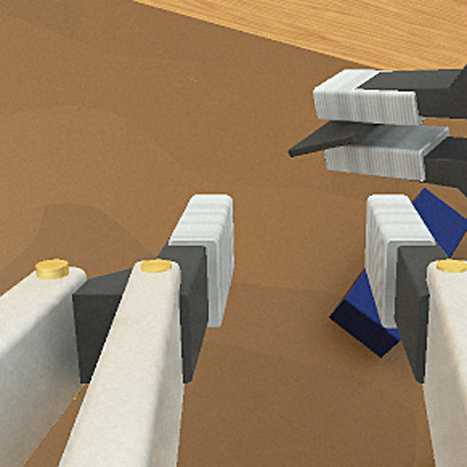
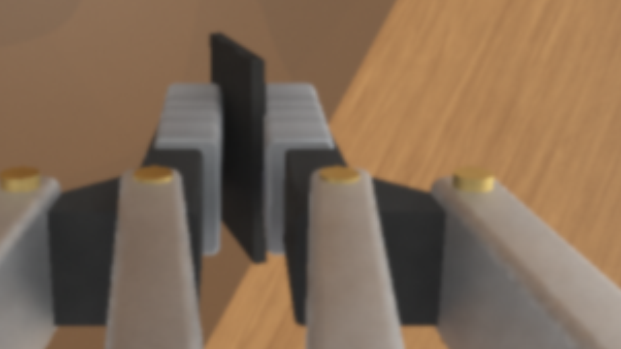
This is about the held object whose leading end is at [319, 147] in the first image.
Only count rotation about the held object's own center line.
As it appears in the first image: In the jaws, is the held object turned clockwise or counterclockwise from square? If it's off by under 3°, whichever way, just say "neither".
Counterclockwise
